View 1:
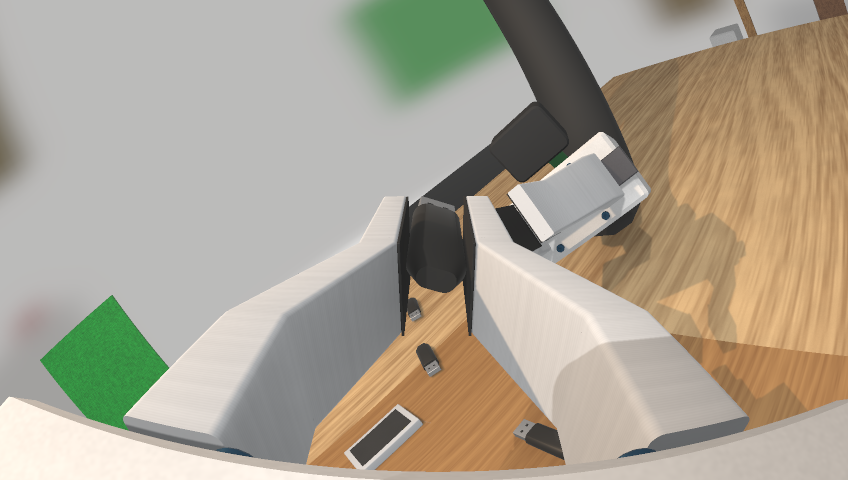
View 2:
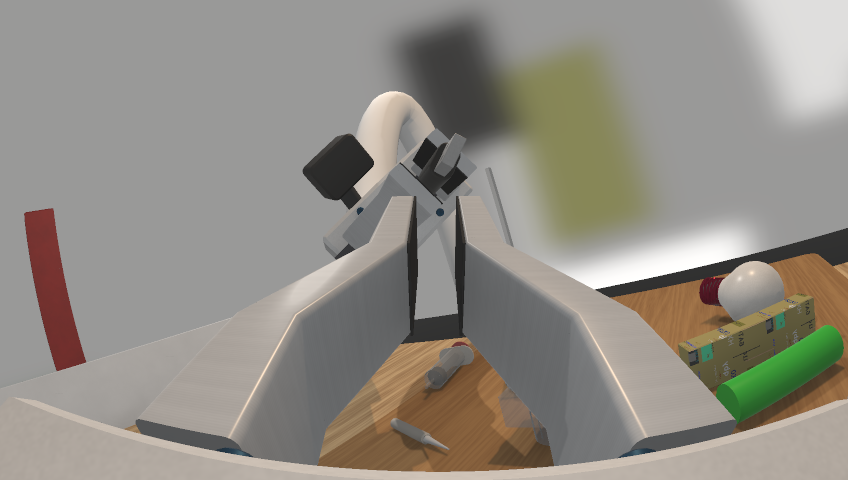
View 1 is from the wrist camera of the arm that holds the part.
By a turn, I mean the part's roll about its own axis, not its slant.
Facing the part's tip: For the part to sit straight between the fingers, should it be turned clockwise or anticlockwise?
clockwise
